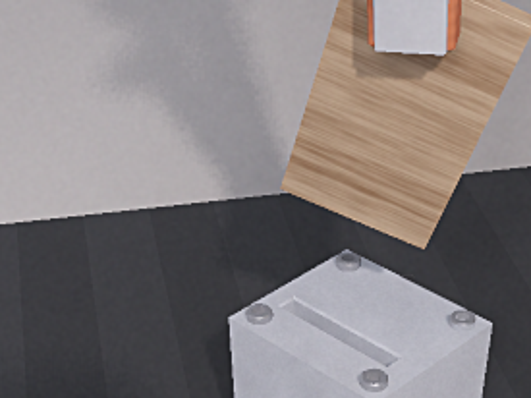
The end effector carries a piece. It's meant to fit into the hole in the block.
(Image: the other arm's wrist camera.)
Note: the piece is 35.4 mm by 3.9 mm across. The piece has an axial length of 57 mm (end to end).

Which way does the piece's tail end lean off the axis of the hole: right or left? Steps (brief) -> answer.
Leading end at (354, 214)
30 mm back along its center line: (398, 106)
If it were straight, that would be at (358, 80)
The difference has a component of 39.6 px right
At about 4.86 px/mm, that's 39.6 / 4.86 = 8.1 mm
Its tail end leans asin(8.1 / 30) = 16° that way, so its leading end points left
Answer: Right
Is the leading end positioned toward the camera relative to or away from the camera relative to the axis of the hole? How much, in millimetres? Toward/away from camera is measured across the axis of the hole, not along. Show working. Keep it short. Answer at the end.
Leading end at (354, 214), hole at (338, 330)
Gap along the axis ≈ 31.9 mm
Pushed straight in, it lands at (351, 331)
Its miss has a component of 1.1 px toward the camera
Scale that way ≈ 2.35 px/mm
Offset = 1.1 / 2.35 = 0.5 mm
Answer: Toward, 0.5 mm
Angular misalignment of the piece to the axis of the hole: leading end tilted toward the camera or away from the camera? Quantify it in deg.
Away, 14 degrees
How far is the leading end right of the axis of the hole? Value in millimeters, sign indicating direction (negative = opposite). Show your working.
Leading end at (354, 214), hole at (338, 330)
Gap along the axis ≈ 31.9 mm
Pushed straight in, it lands at (351, 331)
Its miss has a component of 12.5 px right
Scale that way ≈ 3.98 px/mm
Offset = 12.5 / 3.98 = 3.1 mm
Answer: +3.1
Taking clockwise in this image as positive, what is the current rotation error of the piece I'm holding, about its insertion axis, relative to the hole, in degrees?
-30°
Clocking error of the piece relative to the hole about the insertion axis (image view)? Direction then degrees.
CCW 30 deg
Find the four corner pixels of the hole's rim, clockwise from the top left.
(280, 305), (293, 297), (399, 356), (386, 365)
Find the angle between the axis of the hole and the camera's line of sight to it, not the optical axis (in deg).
55 degrees
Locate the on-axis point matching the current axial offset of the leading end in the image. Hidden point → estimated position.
(340, 213)
